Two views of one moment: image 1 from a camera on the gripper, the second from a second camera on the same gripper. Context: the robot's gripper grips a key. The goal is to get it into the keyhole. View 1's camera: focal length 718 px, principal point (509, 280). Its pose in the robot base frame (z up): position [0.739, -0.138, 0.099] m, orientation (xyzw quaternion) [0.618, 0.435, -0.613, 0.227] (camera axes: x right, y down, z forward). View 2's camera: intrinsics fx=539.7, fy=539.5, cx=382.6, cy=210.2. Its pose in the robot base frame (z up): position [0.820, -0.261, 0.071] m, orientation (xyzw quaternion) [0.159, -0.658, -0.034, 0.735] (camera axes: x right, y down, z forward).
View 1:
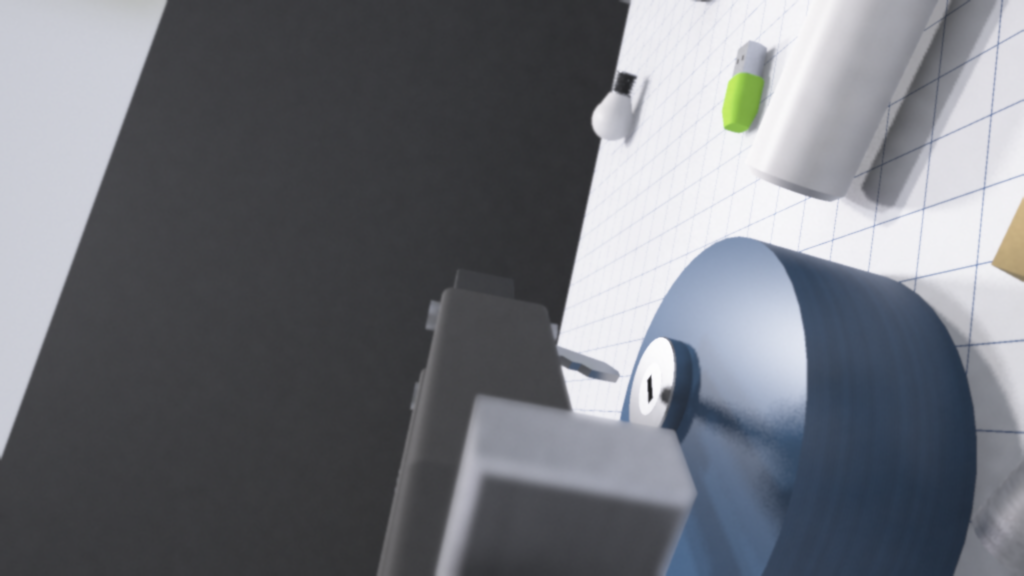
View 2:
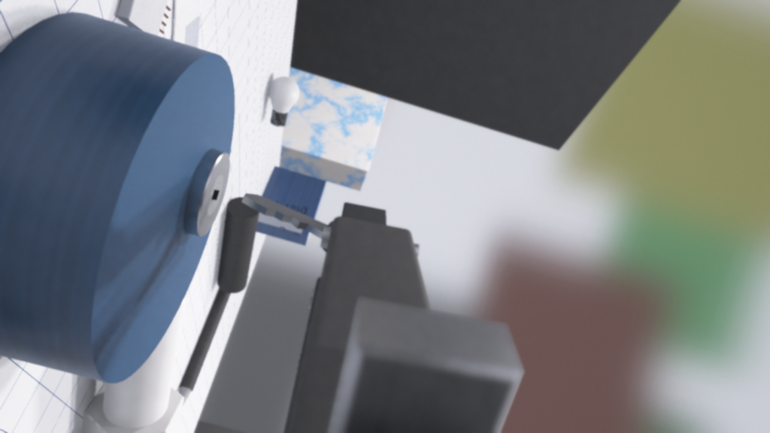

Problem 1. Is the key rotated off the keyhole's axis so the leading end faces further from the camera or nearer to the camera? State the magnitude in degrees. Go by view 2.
0 degrees

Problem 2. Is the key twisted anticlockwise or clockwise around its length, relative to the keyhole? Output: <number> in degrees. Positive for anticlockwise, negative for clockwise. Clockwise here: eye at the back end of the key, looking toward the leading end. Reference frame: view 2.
+24

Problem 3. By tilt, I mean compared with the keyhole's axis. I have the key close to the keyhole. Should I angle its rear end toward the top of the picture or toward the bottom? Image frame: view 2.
Top

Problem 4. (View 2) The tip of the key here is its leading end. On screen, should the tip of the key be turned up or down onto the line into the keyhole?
down

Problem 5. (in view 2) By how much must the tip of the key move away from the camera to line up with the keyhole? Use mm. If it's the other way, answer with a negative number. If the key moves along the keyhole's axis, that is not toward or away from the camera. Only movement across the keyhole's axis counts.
-2.2

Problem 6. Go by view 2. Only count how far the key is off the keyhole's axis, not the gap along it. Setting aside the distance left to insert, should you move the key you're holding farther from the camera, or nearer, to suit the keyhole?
Nearer
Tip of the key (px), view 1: (617, 377)
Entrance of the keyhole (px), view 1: (650, 388)
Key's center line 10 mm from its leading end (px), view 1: (580, 364)
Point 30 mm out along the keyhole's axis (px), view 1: (529, 358)
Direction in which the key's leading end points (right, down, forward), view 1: [0.91, 0.34, 0.23]
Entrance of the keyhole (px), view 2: (215, 194)
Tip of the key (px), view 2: (243, 197)
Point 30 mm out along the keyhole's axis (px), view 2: (314, 223)
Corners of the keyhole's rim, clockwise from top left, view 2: (214, 189), (219, 190), (216, 200), (211, 199)
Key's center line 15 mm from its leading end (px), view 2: (290, 217)
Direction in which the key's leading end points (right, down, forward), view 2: [-0.91, -0.40, -0.08]
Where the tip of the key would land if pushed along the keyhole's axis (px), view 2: (218, 190)
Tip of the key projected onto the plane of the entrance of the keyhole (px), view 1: (646, 384)

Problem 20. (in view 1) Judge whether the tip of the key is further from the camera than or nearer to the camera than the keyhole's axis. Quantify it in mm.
2.6 mm further

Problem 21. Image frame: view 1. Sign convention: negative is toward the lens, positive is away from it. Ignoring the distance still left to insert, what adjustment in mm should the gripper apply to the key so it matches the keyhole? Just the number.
-2.6

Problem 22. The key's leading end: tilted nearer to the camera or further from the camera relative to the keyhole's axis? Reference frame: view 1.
Further

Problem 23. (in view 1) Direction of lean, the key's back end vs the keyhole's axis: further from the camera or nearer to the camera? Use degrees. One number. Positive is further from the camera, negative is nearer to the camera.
-6

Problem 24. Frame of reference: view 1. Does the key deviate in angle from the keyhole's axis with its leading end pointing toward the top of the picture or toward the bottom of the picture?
Down

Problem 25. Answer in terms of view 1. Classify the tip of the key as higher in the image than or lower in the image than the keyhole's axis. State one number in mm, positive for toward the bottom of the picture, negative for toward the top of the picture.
-0.8

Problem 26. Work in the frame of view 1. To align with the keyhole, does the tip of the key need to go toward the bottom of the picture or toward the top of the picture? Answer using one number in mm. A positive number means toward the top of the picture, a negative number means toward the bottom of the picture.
-0.8
